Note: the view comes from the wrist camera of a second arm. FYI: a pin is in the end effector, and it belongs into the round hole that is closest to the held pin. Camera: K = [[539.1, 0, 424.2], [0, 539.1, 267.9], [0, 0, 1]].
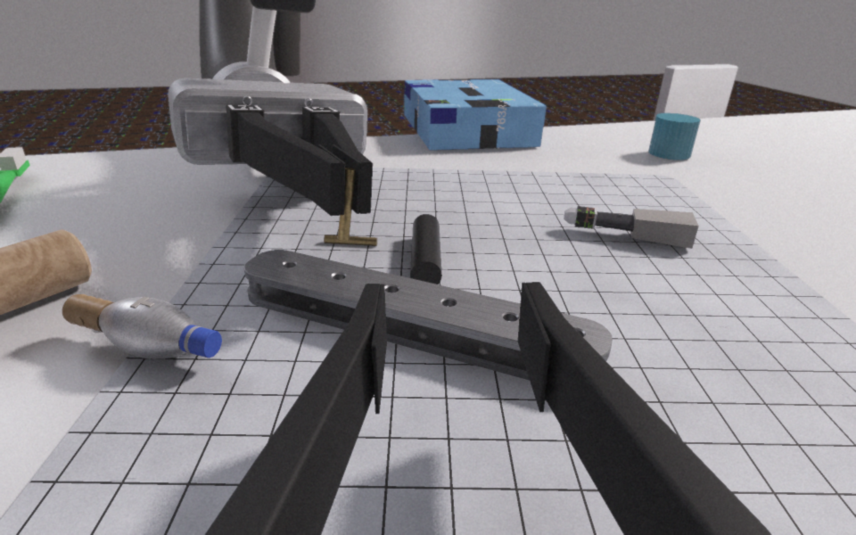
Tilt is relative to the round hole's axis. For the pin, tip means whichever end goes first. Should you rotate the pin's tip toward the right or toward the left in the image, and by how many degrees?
Toward the right, 8°
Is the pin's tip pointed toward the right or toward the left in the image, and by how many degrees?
Toward the left, 8°
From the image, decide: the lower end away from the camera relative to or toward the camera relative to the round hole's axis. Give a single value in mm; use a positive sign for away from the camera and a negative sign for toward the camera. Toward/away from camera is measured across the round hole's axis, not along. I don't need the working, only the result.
-2
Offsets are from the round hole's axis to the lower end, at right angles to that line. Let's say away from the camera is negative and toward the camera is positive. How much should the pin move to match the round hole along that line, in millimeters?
-2 mm
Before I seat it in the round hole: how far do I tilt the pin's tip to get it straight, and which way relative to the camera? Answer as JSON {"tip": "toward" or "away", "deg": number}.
{"tip": "away", "deg": 7}
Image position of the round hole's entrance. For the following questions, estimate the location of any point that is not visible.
[338, 276]
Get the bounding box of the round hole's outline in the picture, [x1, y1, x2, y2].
[332, 272, 345, 279]
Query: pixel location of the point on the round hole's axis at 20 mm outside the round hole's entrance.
[336, 232]
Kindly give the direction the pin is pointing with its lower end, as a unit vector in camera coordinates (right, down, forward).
[-0.14, 0.93, 0.34]
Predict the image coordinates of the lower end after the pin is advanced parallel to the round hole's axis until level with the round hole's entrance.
[345, 277]
